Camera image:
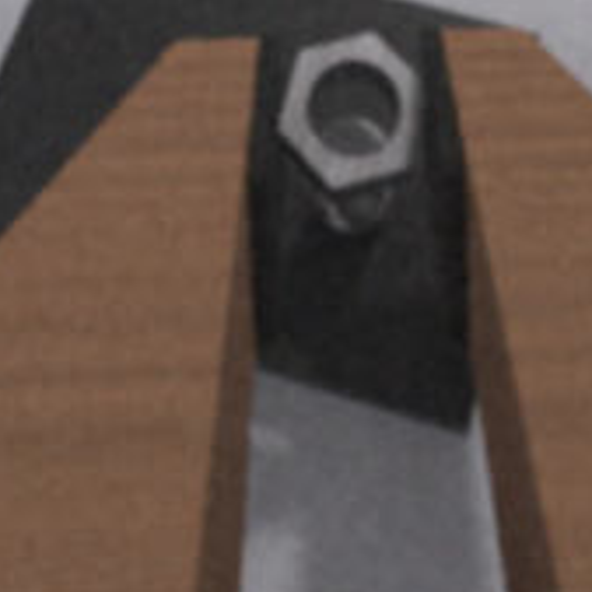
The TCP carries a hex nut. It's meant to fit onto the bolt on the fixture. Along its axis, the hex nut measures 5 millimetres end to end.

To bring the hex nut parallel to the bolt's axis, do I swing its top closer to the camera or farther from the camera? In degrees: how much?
farther, 3 deg
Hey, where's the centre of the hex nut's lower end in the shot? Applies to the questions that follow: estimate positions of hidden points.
(352, 127)
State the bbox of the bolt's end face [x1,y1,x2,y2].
[315, 117, 391, 196]
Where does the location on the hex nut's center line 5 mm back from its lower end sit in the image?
(354, 107)
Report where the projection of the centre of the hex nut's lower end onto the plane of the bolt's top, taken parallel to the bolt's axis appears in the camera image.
(352, 144)
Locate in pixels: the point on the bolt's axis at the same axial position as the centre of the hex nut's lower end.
(353, 140)
